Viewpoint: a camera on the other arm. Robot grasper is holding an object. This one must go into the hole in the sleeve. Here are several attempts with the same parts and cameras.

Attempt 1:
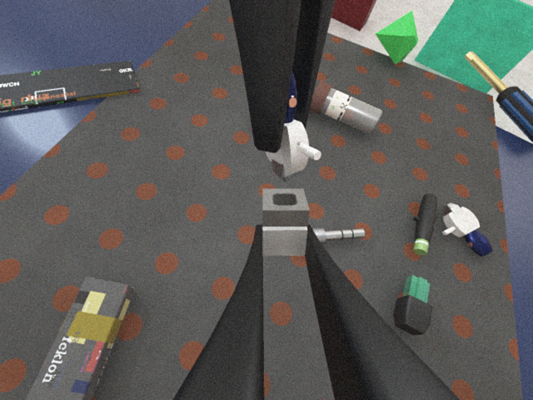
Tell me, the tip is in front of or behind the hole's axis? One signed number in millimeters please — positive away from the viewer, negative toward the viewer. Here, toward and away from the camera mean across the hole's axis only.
5.3

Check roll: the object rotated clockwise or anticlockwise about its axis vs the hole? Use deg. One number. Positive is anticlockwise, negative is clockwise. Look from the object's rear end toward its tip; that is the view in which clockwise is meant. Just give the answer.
28

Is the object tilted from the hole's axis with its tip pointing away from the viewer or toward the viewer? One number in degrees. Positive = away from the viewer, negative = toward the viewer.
4

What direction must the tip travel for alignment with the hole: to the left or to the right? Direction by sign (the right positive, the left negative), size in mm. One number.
-0.5

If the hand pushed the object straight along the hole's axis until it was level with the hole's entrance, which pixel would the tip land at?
[285, 192]

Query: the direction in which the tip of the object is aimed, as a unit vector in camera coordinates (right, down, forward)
[0.11, 0.83, 0.55]

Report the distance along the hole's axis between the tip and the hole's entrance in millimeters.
6.6 mm

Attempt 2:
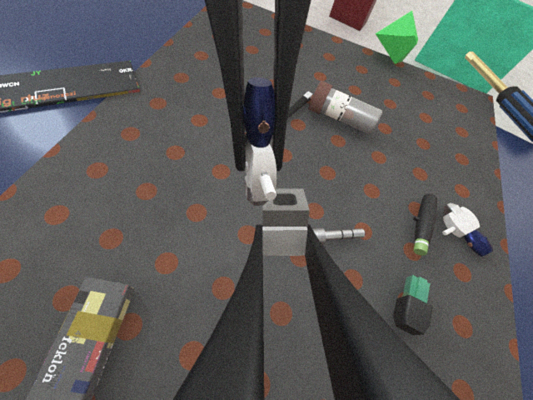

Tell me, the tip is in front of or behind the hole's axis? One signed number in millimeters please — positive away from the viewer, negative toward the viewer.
-9.0

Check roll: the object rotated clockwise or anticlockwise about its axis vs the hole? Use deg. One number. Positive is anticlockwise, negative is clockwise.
10

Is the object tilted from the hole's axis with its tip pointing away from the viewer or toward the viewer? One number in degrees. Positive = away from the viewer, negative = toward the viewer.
6

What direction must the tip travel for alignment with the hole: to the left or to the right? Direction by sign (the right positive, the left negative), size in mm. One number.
10.3

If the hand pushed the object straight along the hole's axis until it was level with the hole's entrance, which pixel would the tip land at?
[258, 210]

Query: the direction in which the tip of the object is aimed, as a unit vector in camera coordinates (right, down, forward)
[-0.03, 0.81, 0.59]

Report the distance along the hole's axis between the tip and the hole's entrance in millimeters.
3.5 mm

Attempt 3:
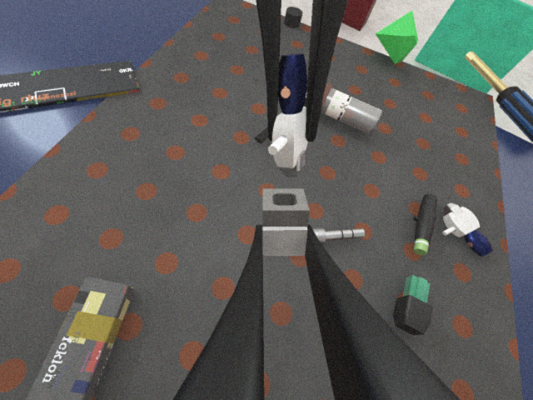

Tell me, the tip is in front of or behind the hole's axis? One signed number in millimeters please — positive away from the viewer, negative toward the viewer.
2.7

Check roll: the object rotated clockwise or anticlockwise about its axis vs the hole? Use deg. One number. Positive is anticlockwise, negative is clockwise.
-22

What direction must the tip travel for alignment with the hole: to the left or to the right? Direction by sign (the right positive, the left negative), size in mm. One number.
-2.4

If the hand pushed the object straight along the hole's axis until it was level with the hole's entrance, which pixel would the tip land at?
[290, 195]

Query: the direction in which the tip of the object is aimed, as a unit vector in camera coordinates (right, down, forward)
[0.04, 0.87, 0.50]

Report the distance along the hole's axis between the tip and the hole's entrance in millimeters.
9.6 mm

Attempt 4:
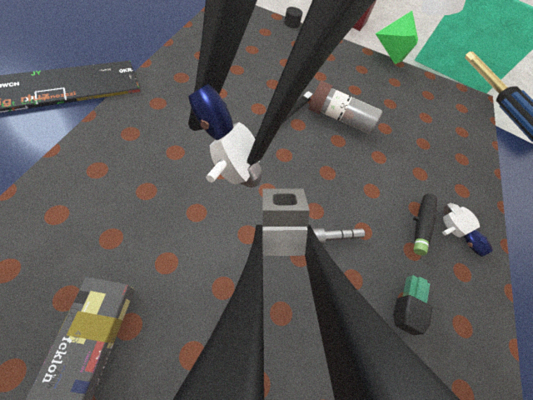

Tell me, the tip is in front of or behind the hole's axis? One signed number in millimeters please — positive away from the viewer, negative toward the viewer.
7.1

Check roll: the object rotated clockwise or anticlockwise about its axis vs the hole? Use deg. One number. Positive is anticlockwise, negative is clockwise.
-23

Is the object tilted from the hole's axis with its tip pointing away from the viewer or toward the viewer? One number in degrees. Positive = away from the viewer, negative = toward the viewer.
1

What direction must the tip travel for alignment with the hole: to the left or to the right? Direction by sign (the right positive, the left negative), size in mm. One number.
12.1

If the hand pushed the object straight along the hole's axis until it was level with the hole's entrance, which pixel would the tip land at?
[255, 190]

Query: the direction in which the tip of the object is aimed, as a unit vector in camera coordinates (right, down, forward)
[0.46, 0.76, 0.46]

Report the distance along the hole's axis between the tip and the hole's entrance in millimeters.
3.0 mm

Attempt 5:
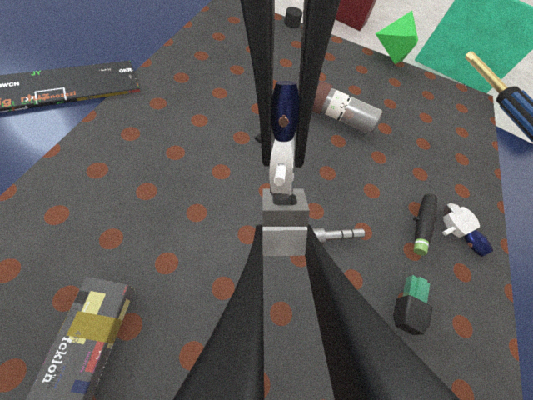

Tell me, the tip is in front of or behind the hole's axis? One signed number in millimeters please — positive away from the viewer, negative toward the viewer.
-2.4

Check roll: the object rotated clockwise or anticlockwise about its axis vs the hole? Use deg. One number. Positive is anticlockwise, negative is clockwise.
-7

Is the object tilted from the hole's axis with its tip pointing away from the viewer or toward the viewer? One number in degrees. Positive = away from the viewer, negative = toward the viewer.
0

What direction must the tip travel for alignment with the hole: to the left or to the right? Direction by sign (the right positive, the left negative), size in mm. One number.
1.3

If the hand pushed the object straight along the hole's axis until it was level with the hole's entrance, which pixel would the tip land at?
[281, 201]

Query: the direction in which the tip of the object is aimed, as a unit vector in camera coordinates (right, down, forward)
[-0.01, 0.87, 0.50]

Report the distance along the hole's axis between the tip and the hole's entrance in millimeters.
1.7 mm

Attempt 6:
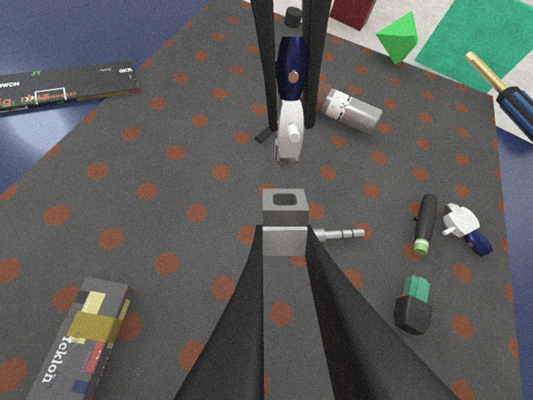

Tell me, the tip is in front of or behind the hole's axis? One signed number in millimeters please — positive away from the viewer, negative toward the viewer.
0.1

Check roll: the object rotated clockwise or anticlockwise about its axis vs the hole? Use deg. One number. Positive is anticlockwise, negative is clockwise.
0

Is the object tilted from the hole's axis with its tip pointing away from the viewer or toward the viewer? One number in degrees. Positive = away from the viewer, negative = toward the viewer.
0

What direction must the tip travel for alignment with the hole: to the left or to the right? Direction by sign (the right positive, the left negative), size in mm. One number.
-0.1

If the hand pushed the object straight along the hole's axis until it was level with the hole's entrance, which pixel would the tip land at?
[284, 198]

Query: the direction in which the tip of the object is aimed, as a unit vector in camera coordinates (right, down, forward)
[-0.01, 0.87, 0.50]

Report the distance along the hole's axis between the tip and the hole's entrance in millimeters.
14.4 mm

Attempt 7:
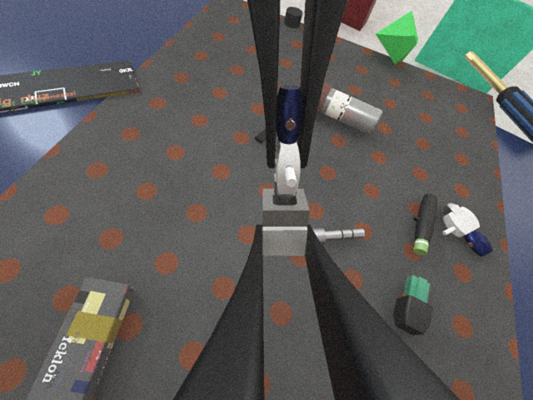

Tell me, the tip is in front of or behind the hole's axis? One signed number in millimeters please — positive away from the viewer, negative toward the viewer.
0.0

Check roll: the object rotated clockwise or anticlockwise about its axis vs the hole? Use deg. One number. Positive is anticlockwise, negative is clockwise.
0

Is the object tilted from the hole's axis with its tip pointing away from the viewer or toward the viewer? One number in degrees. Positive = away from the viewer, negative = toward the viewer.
0

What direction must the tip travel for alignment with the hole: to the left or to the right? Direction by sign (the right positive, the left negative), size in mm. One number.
0.0

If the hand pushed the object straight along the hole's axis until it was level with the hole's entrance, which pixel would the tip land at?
[284, 198]

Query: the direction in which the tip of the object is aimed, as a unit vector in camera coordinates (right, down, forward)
[-0.01, 0.87, 0.50]

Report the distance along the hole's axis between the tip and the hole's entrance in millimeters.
0.1 mm
